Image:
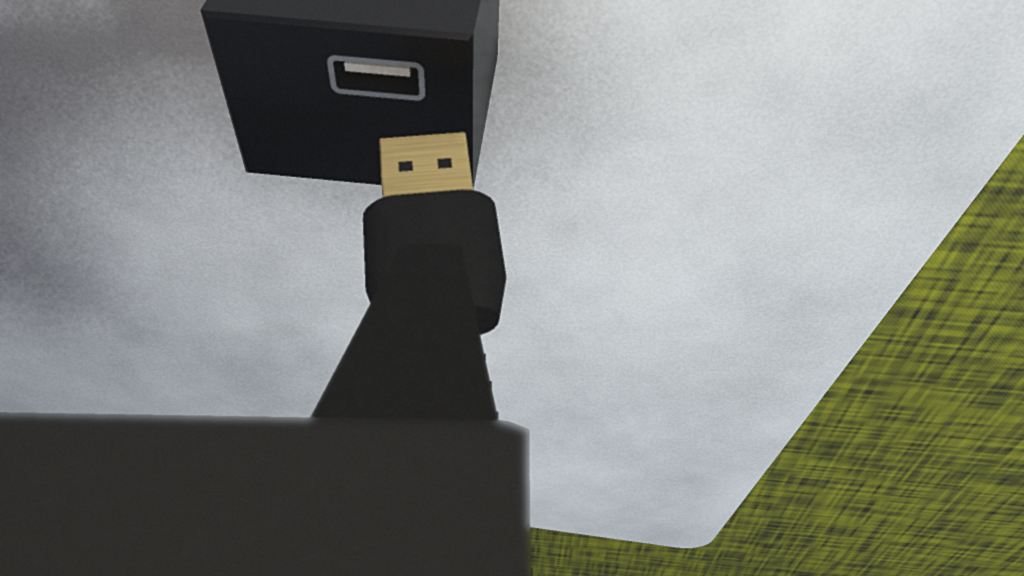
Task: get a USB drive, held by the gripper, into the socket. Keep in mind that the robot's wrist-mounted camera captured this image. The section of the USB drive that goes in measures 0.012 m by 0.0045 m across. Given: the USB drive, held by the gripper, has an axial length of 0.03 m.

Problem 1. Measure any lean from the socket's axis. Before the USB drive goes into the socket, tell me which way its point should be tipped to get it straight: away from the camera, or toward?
Away

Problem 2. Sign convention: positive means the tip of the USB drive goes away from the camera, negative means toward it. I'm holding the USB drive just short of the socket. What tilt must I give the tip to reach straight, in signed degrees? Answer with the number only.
2

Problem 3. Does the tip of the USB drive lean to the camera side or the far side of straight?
It leans to the camera side, by 2°.

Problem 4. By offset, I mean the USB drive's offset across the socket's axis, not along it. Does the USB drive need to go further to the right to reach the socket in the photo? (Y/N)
N

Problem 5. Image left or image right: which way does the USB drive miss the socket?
Image right

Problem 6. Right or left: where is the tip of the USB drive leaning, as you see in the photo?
left

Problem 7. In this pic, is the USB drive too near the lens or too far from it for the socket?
Too far

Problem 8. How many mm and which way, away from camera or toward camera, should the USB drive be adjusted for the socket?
0.8 mm toward the camera.
